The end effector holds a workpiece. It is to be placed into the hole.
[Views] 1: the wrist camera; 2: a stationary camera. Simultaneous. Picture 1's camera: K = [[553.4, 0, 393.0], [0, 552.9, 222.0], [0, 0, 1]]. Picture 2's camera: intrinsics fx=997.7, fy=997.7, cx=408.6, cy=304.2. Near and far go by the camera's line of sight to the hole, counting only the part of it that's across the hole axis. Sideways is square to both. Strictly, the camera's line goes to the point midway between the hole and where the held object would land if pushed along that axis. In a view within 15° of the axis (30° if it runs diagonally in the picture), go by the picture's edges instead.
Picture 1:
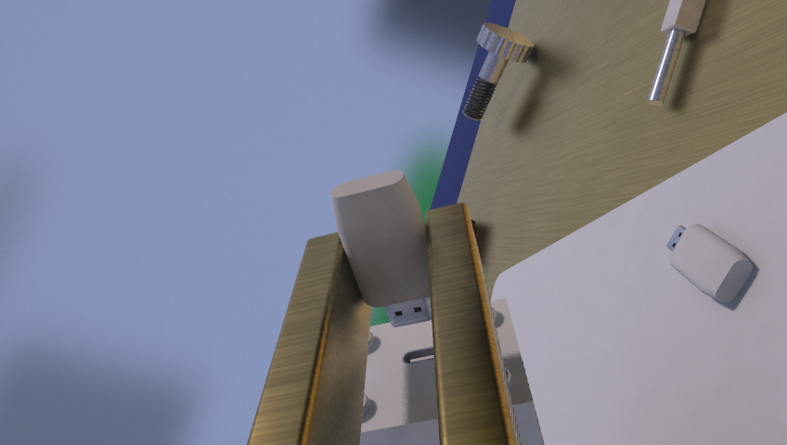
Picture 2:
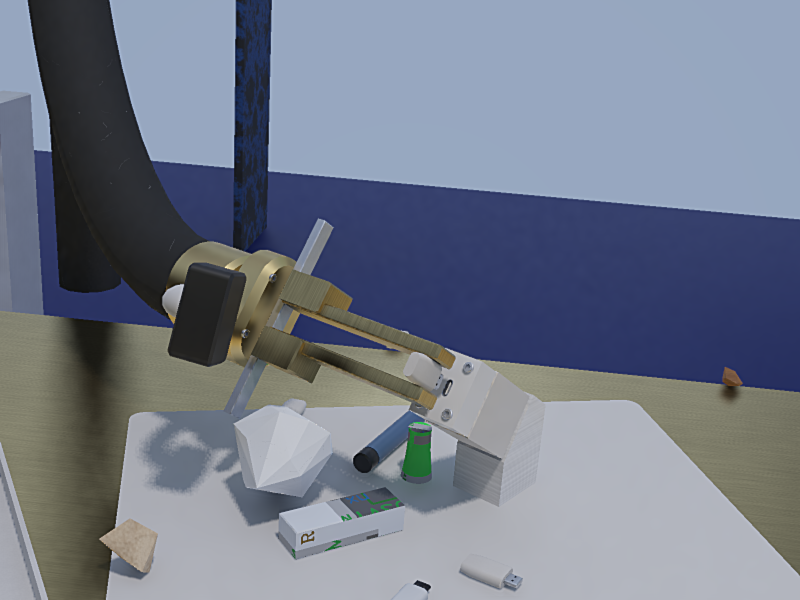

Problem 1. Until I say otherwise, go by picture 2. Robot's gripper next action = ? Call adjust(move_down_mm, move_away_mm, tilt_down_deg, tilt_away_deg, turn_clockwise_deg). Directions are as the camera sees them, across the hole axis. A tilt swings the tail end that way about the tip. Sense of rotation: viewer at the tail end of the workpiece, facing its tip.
adjust(0.2, -0.3, 0, 0, 0)
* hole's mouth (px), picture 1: (425, 354)
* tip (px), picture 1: (412, 320)
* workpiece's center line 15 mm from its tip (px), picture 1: (391, 256)
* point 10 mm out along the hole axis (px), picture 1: (412, 316)
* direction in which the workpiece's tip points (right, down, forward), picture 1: [0.27, 0.84, 0.47]
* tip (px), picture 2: (439, 382)
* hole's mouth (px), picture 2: (447, 387)
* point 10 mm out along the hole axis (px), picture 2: (438, 382)
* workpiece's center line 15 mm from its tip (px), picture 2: (425, 373)
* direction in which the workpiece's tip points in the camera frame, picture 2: [0.48, 0.36, 0.80]
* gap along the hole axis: 9.2 mm
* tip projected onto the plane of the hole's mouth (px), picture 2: (447, 387)
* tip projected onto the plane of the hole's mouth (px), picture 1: (424, 355)
